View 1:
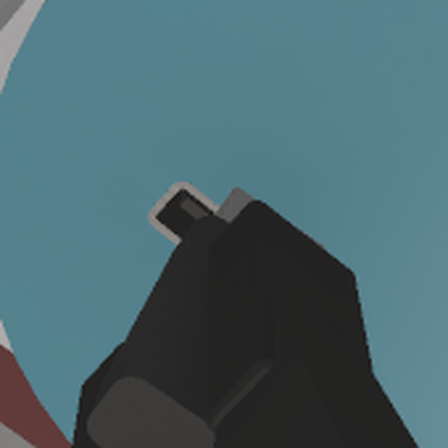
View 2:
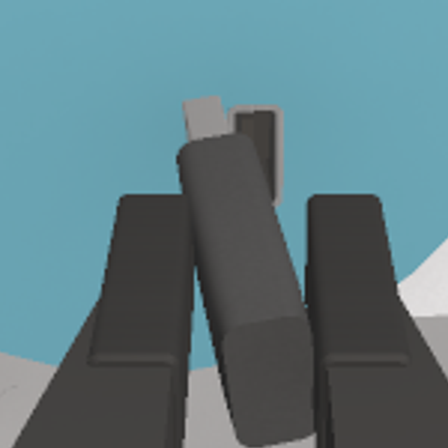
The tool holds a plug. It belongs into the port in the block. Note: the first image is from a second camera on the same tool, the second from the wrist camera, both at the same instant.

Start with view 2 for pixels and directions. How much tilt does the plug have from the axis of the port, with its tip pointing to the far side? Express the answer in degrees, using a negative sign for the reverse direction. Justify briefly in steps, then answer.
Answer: If it were straight, the plug would be seen about 26° from end-on
It's seen about 32° from end-on
Its rear end leans 32 - 26 = 6° to the far side, so its tip points to the near side
So: -6
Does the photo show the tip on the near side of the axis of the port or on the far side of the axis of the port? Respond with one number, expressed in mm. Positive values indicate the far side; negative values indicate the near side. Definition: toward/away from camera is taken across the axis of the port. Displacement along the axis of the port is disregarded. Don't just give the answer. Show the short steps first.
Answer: View 2: tip at [206, 139], port at [255, 157]
View 1: tip at [269, 229], port at [210, 235]
Let g be the gap along the axis, d the offset away from view 2's camera, and s the offset to the right in view 2
s ≈ -5.7 mm
In view 2 it looks -2.9 mm out along the axis: 0.45 g + 0.89 d + 0.03 s = -2.9
In view 1 it looks -1.8 mm out along the axis: 0.42 g - 0.4 d + 0.81 s = -1.8
Solving: g = 2.6 mm, d = -4.4 mm
So: -4.4
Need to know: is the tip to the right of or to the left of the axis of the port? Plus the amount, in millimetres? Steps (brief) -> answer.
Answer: Tip at [206, 139], port at [255, 157]
Gap along the axis ≈ 2.6 mm
Pushed straight in, it lands at [205, 130]
Its miss has a component of 46.7 px left
Scale that way ≈ 8.22 px/mm
Offset = 46.7 / 8.22 = 5.7 mm
So: Left, 5.7 mm
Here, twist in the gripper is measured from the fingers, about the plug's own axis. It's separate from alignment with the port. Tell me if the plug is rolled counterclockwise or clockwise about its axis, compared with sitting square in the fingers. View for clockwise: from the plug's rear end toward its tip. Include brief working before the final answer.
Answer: Across its tip, its midline runs from [187, 143] to [224, 136]
Square in the fingers, that would run from [187, 141] to [225, 138]
So it's rolled about 6° counterclockwise
So: Counterclockwise
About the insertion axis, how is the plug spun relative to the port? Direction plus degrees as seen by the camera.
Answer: CCW 7°
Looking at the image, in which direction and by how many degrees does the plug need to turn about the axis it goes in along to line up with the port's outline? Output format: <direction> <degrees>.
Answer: clockwise 7
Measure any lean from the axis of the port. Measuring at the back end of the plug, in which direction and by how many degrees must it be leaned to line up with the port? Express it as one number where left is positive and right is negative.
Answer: +6°
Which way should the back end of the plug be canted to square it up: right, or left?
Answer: It should be canted left.
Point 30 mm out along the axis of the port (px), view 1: [188, 365]
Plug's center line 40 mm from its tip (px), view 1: [187, 421]
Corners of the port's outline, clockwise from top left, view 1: [182, 186], [267, 254], [238, 284], [153, 217]
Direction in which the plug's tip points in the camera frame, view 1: [0.21, -0.41, 0.89]
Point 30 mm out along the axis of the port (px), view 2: [271, 286]
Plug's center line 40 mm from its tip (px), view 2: [264, 353]
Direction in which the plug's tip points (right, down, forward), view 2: [-0.16, -0.51, 0.85]
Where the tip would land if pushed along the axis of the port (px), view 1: [270, 220]
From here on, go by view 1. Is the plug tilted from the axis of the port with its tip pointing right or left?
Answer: Right
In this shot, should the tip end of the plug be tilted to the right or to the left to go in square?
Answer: It should be tilted to the left.
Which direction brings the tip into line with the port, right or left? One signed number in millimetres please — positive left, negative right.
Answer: 6.5
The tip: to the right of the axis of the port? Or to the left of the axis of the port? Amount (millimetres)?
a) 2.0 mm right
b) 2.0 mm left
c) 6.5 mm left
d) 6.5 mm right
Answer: d
